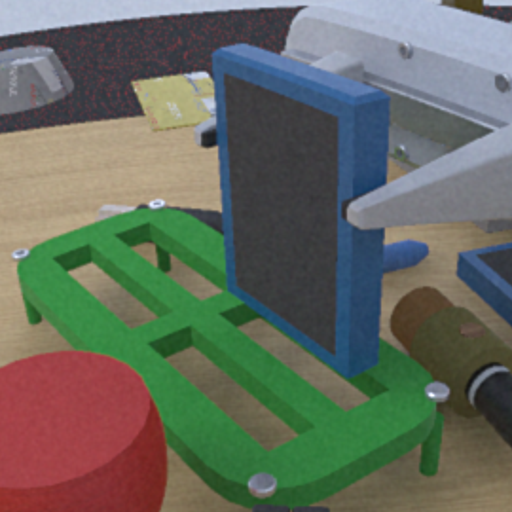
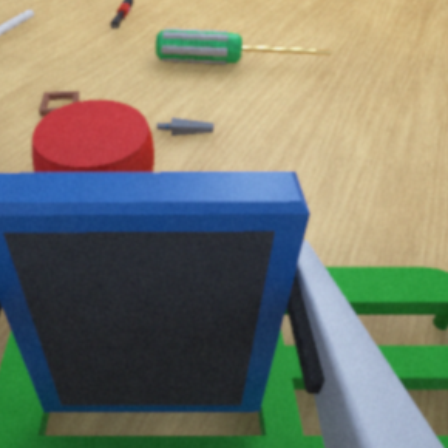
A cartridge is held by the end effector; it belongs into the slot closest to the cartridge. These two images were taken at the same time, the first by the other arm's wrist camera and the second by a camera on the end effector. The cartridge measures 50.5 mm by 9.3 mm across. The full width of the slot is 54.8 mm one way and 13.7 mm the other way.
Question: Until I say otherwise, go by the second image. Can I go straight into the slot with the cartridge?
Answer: Yes. It's lined up and straight, so push it straight in.
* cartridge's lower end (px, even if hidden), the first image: (297, 328)
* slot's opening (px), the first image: (298, 348)
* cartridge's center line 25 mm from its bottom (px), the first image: (296, 242)
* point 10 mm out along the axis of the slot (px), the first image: (297, 316)
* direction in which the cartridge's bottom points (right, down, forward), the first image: [0.02, 0.74, 0.68]
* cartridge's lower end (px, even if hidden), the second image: (152, 394)
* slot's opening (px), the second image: (153, 405)
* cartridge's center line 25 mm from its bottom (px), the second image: (148, 339)
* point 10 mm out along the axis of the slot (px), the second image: (152, 386)
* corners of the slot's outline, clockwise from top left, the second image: (50, 377), (257, 377), (266, 435), (37, 435)
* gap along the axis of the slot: 0.0061 m
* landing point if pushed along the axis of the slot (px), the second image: (153, 405)
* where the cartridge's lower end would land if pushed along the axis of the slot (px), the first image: (298, 348)
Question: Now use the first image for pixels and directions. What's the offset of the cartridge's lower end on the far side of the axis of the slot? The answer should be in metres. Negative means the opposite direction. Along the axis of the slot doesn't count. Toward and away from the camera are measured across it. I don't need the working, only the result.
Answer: 0.0000
